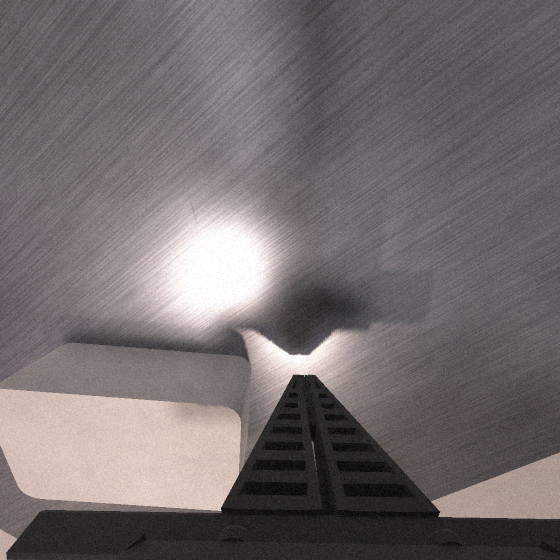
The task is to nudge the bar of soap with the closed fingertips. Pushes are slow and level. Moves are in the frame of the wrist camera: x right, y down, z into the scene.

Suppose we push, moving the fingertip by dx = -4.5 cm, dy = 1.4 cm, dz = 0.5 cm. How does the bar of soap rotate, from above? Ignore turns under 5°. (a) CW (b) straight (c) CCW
b

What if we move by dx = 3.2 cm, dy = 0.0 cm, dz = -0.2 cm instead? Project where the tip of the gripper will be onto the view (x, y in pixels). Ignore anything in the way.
(384, 384)
